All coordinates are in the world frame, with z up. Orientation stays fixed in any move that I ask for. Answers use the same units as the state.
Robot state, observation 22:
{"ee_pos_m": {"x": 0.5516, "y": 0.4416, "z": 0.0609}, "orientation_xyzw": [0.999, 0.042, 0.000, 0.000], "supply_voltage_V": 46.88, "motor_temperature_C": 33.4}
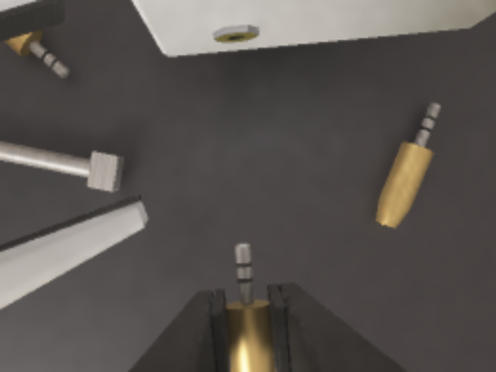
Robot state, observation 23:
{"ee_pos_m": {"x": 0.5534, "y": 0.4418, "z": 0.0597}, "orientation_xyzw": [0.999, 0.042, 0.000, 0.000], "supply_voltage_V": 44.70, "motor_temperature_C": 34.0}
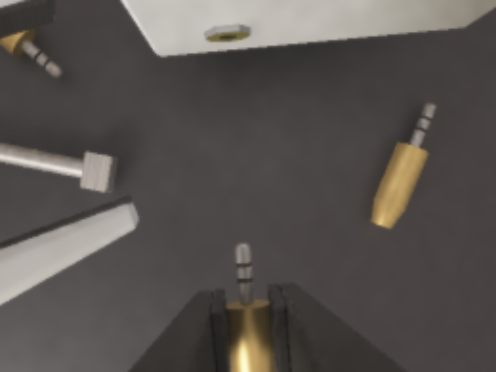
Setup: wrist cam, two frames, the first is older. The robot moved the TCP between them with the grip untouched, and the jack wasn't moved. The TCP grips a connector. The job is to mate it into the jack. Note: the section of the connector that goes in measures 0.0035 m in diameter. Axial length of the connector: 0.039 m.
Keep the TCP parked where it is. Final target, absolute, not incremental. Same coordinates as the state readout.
{"x": 0.5534, "y": 0.4418, "z": 0.0597}
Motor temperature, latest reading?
34.0 C
